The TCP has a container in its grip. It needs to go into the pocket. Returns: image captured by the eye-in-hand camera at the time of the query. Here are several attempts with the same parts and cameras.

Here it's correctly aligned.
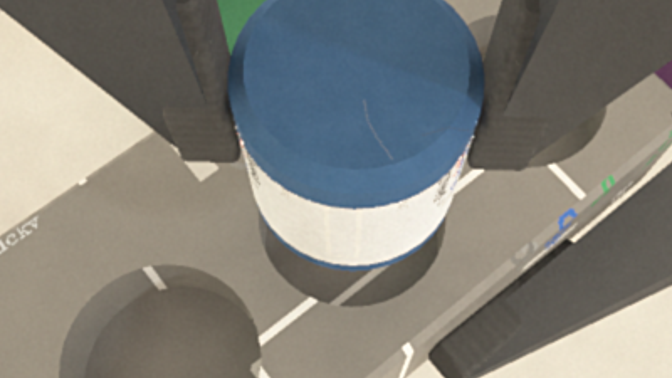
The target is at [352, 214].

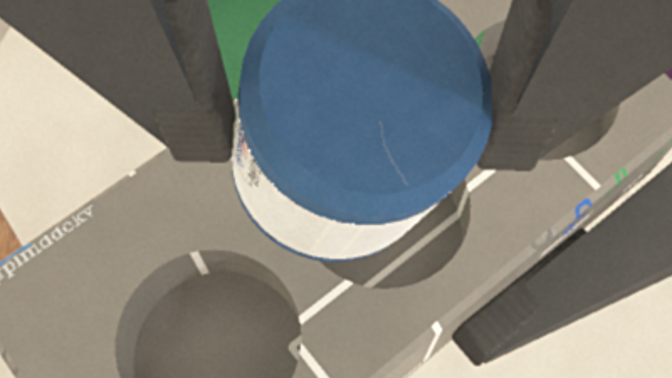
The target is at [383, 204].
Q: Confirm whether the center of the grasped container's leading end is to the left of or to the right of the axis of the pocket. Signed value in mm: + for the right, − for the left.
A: -8.9
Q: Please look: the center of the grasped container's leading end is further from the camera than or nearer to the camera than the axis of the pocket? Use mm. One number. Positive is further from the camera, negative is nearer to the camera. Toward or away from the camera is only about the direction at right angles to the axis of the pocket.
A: -4.0
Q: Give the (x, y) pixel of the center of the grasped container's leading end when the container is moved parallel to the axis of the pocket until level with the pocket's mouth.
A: [332, 222]
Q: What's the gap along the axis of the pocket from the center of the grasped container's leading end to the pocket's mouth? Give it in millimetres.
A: 24.6 mm

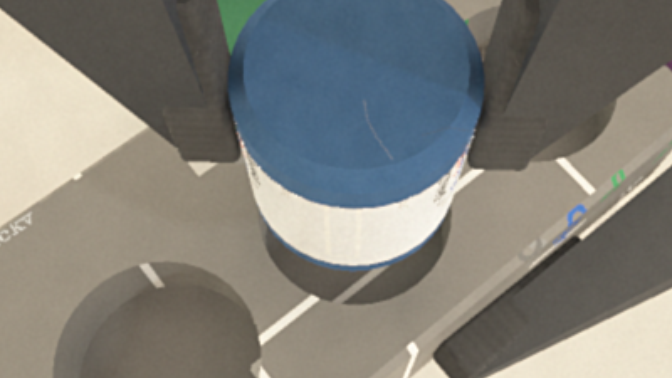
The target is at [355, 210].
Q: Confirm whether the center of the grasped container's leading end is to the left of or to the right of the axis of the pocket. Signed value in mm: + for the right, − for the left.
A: -0.4
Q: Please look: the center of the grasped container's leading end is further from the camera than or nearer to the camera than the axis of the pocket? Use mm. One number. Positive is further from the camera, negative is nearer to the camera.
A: 0.7
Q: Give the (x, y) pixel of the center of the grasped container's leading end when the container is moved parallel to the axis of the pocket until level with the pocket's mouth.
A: [352, 206]
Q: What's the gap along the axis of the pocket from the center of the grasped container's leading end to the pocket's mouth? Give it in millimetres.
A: 11.1 mm

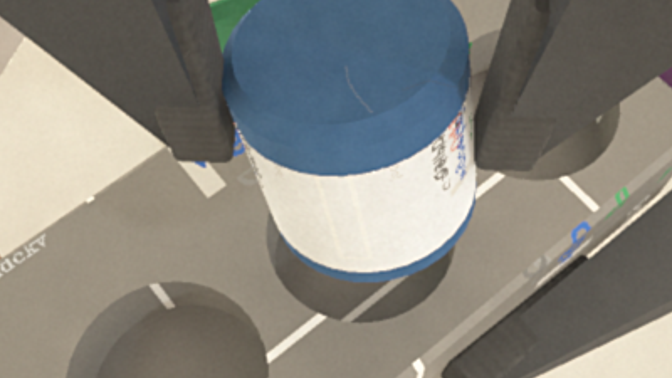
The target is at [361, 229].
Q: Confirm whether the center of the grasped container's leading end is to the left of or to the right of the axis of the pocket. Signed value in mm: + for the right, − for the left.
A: 2.2
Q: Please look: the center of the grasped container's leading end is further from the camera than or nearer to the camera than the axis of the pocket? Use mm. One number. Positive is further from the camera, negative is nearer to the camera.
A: -1.1
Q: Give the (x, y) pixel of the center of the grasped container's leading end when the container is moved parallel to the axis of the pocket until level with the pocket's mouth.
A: [374, 236]
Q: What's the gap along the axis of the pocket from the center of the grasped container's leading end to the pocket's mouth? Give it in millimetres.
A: 14.6 mm

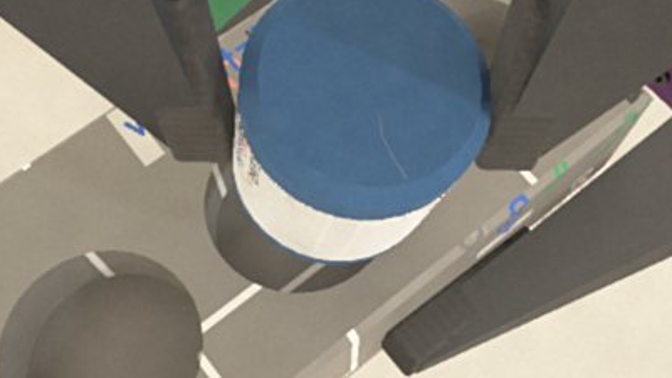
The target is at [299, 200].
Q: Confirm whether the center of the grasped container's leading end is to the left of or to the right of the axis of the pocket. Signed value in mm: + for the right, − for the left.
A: 5.4
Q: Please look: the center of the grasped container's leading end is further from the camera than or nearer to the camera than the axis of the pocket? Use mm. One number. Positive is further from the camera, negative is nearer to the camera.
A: -0.6
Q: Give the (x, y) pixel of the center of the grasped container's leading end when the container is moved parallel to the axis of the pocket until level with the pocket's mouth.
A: [333, 200]
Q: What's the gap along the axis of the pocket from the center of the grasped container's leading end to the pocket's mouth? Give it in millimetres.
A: 12.4 mm

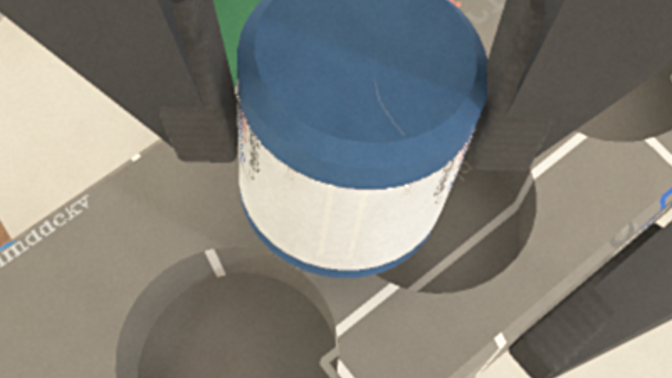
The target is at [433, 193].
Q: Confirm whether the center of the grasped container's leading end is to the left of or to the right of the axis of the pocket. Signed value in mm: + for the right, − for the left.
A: -13.8
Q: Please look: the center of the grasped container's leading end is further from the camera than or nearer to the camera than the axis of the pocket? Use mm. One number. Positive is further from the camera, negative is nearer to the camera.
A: -2.6
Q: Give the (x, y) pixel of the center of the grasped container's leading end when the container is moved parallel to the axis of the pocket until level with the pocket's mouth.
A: [340, 197]
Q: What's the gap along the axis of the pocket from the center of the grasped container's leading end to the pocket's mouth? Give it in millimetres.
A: 2.2 mm

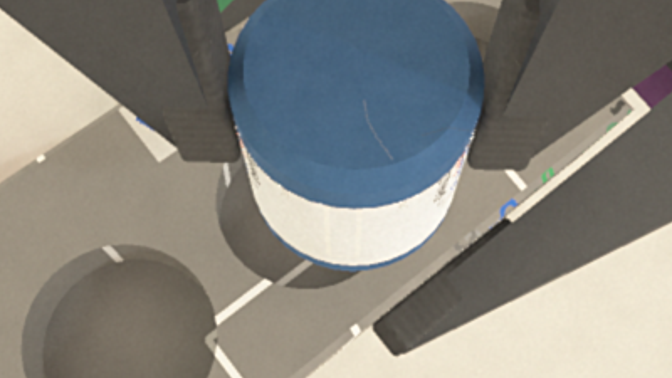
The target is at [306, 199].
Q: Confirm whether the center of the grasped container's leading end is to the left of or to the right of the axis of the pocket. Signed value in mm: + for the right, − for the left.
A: 6.1
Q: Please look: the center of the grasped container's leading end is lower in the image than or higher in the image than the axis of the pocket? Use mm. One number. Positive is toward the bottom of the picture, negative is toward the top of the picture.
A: 2.3
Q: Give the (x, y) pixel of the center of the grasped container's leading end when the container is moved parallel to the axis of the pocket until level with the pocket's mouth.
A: [341, 213]
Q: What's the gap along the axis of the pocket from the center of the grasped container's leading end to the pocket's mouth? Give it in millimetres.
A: Can't tell exactly from nearly end-on: about 11 to 27 mm. A look from the side would help.

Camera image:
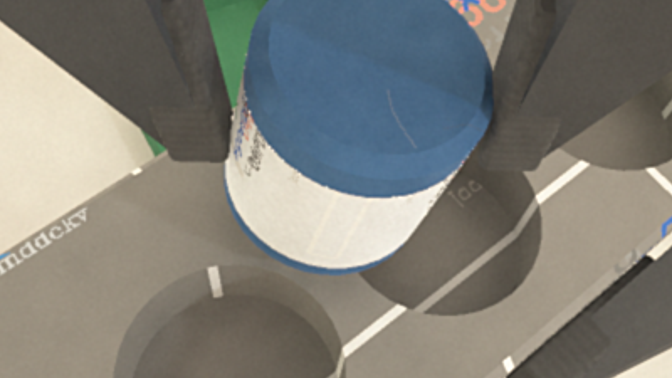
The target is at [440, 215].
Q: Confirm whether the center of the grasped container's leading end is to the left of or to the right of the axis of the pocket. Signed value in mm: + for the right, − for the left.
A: -18.0
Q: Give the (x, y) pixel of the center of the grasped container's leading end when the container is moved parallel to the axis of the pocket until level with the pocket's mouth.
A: [321, 192]
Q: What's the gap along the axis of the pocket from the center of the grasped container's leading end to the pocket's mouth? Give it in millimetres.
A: 2.0 mm
